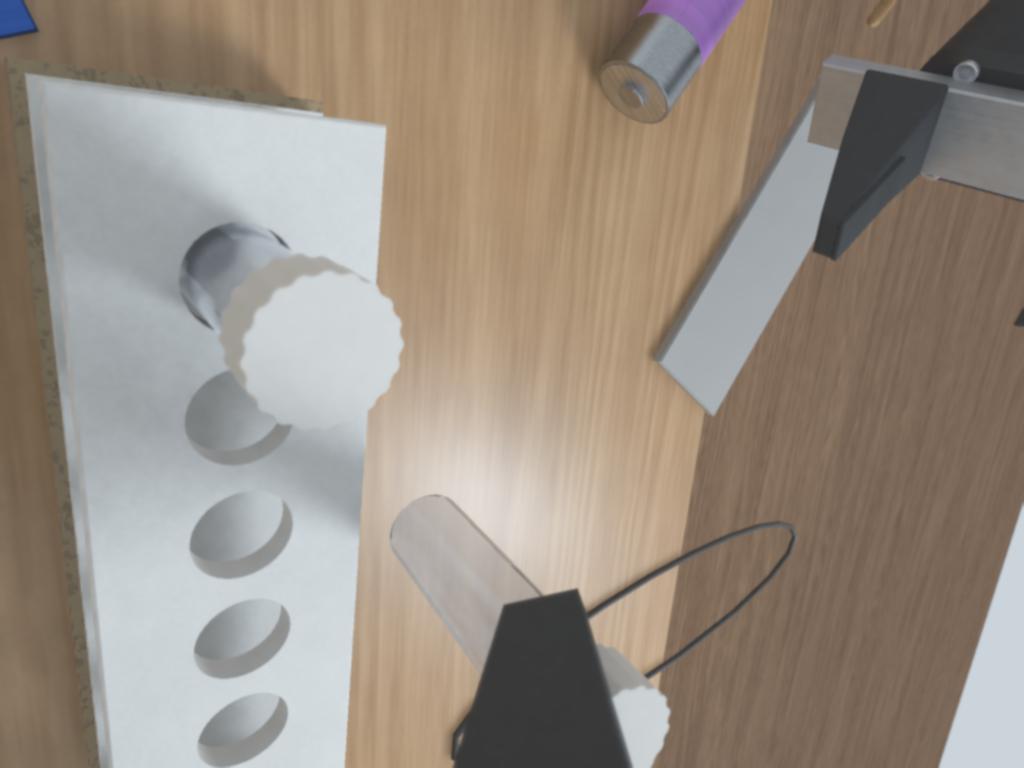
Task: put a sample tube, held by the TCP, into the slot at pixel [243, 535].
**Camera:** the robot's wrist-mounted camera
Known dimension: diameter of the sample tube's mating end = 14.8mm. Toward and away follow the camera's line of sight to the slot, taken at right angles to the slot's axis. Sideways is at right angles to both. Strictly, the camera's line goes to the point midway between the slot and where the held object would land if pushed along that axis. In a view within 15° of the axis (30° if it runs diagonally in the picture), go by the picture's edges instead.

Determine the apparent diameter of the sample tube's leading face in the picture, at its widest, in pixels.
71
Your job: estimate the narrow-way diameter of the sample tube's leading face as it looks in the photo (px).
55
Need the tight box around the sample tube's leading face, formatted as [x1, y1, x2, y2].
[391, 495, 456, 558]
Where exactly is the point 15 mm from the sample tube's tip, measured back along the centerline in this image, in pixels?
(459, 568)
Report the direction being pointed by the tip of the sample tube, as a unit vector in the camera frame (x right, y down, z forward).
[-0.50, -0.30, 0.81]
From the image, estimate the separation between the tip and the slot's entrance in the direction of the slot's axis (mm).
5.4
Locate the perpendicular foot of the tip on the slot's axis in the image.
(253, 553)
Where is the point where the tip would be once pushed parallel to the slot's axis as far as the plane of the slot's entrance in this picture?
(411, 513)
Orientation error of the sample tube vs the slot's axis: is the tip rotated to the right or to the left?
right
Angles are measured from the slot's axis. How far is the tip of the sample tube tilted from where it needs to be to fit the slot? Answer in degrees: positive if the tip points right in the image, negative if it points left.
+3°
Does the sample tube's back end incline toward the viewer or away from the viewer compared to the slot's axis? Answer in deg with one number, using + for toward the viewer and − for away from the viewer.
+7
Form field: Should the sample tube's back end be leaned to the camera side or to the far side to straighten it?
The back end should be leaned 7° to the far side.
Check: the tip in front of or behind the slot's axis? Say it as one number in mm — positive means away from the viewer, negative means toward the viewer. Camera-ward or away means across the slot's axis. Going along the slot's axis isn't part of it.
+20.1
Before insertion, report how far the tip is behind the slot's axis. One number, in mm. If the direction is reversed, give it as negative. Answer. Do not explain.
+20.1
